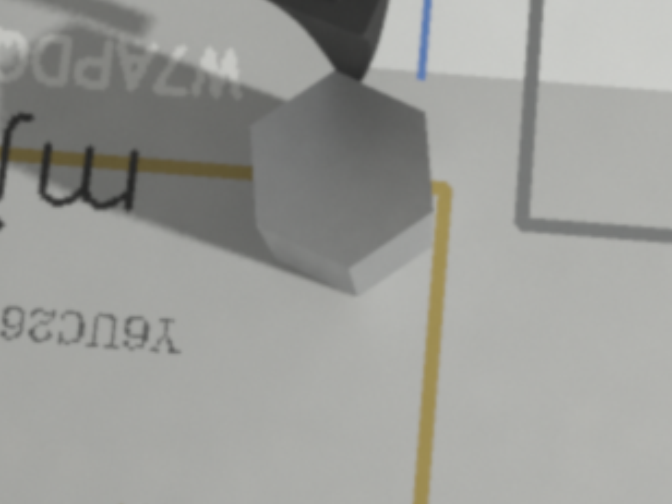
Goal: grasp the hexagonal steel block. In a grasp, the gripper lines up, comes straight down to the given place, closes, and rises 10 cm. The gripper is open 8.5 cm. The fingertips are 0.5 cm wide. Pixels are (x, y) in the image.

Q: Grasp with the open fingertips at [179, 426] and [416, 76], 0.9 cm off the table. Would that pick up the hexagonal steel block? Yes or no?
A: Yes
